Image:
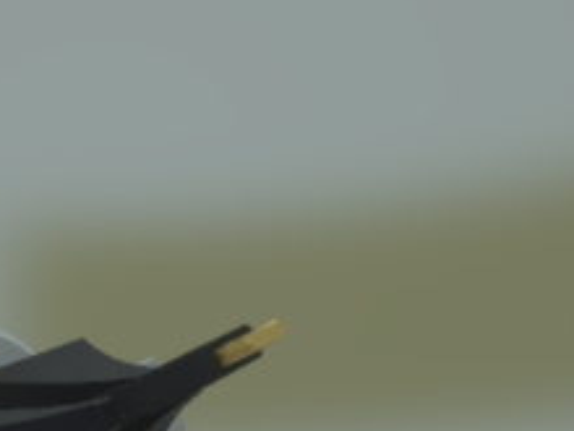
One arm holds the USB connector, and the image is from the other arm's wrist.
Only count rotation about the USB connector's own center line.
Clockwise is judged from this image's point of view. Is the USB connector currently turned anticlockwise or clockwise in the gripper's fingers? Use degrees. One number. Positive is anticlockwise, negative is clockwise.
3
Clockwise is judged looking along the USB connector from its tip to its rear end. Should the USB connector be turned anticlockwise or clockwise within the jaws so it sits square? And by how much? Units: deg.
3 deg clockwise
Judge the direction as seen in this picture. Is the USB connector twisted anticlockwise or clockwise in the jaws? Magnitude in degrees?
3 deg anticlockwise
